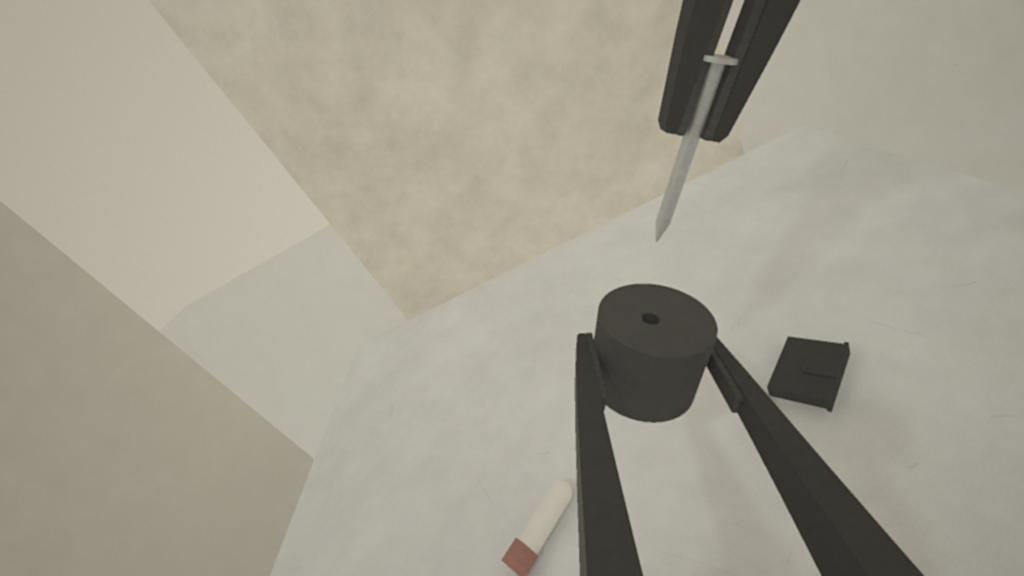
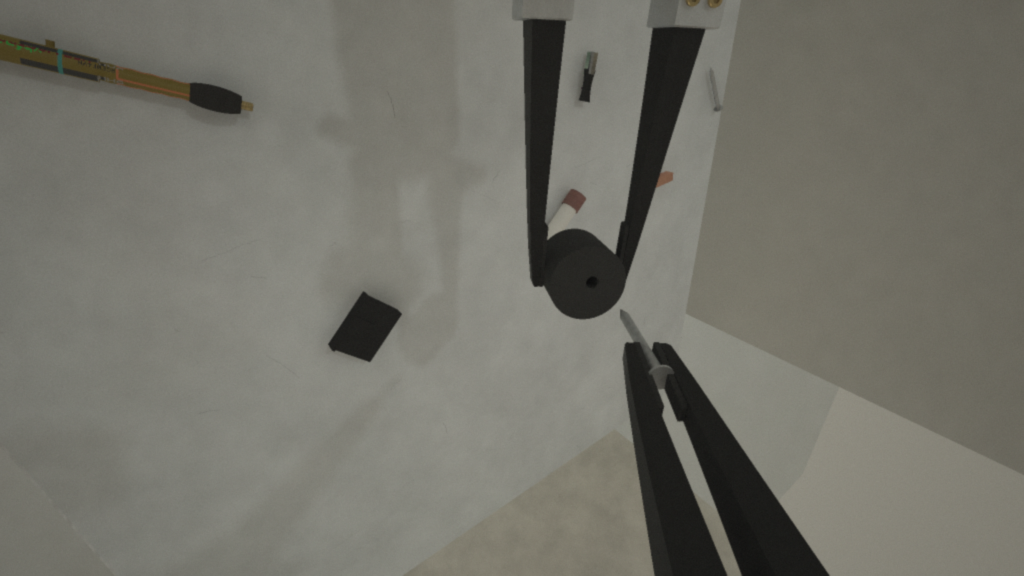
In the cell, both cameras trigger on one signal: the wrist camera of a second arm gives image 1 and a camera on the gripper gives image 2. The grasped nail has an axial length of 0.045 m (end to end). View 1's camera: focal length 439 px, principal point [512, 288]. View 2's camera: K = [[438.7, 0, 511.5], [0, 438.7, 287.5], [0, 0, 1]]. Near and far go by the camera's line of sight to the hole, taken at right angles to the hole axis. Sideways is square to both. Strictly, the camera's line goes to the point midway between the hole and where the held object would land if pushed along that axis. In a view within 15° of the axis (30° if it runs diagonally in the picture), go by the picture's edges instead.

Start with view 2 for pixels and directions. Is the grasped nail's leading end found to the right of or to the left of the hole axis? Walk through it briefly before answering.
Tip at [620, 309], hole at [592, 282]
Gap along the axis ≈ 26.2 mm
Pushed straight in, it lands at [598, 283]
Its miss has a component of 6.8 px to the right
Scale that way ≈ 2.16 px/mm
Offset = 6.8 / 2.16 = 3.1 mm
So: Right

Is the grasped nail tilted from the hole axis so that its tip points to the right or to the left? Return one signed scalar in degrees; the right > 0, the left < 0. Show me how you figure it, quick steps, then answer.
Tip at [620, 309]
30 mm back along its center line: [645, 351]
If it were straight, that would be at [654, 349]
The difference has a component of 9.1 px to the left
At about 2.87 px/mm, that's 9.1 / 2.87 = 3.2 mm
Its back end leans asin(3.2 / 30) = 6° that way, so its tip points to the right
So: 6

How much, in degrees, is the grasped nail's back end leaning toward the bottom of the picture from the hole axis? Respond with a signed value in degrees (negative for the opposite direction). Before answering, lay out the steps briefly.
Tip at [620, 309]
30 mm back along its center line: [645, 351]
If it were straight, that would be at [654, 349]
The difference has a component of 0.8 px toward the bottom of the picture
At about 2.63 px/mm, that's 0.8 / 2.63 = 0.3 mm
Its back end leans asin(0.3 / 30) = 1° that way, so its tip points toward the top of the picture
So: 1

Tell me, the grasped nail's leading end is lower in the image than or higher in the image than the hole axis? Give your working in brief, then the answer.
Tip at [620, 309], hole at [592, 282]
Gap along the axis ≈ 26.2 mm
Pushed straight in, it lands at [598, 283]
Its miss has a component of 1.7 px toward the bottom of the picture
Scale that way ≈ 2.07 px/mm
Offset = 1.7 / 2.07 = 0.8 mm
So: Lower
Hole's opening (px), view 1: [651, 317]
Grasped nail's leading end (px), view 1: [656, 241]
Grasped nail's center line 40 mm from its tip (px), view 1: [710, 81]
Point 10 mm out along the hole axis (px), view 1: [657, 291]
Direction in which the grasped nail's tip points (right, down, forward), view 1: [-0.10, 0.81, 0.58]
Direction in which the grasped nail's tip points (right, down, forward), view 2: [-0.04, -0.41, 0.91]
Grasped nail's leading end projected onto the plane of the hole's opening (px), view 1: [640, 316]

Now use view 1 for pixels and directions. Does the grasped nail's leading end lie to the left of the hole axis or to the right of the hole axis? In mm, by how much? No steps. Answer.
Left, 3.2 mm

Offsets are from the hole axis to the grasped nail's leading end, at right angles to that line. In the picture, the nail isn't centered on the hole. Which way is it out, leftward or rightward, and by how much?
Leftward, 3.2 mm
